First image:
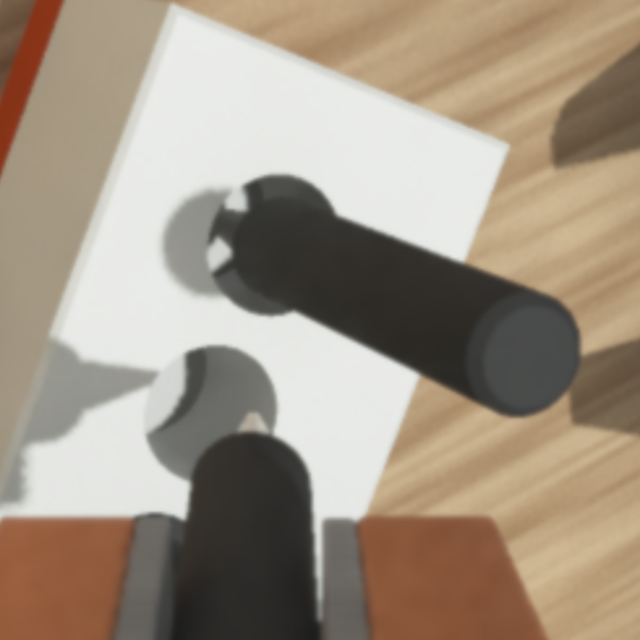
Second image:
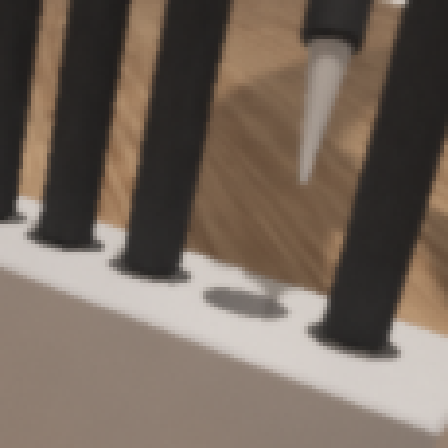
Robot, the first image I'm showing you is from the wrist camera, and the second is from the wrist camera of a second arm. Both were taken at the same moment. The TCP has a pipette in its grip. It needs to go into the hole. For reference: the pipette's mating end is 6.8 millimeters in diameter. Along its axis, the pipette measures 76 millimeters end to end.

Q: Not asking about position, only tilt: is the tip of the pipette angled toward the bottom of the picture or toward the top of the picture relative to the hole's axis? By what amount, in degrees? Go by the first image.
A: Up, 0.7°
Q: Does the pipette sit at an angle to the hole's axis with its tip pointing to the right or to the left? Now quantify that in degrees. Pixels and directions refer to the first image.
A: Right, 21.5°
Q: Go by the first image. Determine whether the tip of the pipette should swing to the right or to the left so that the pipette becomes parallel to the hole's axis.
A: Left
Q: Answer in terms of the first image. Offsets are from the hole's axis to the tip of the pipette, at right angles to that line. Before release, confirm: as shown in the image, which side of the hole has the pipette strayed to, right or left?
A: Left
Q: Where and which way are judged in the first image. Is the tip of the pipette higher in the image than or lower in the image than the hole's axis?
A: Higher
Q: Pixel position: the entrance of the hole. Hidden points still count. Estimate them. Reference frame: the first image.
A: (211, 414)
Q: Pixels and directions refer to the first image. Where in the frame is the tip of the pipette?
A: (253, 419)
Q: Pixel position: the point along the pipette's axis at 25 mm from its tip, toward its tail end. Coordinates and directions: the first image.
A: (250, 499)
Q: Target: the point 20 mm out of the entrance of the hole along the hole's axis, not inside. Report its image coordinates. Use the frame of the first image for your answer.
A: (284, 464)
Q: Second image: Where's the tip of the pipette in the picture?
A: (302, 182)
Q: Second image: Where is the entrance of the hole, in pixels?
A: (245, 302)
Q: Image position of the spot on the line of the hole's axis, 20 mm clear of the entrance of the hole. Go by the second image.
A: (273, 178)
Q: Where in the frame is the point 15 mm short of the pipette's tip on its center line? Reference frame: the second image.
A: (321, 88)
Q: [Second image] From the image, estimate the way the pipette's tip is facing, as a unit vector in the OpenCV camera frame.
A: [-0.21, 0.98, -0.05]
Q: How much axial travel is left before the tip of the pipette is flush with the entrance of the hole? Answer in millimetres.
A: 19.9 mm
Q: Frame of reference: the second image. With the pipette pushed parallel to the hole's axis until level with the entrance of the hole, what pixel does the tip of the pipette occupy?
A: (273, 303)
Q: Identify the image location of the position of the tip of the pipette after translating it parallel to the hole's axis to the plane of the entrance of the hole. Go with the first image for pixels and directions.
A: (181, 373)
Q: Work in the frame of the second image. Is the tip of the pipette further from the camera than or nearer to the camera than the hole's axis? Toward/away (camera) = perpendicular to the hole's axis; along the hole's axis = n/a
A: Further
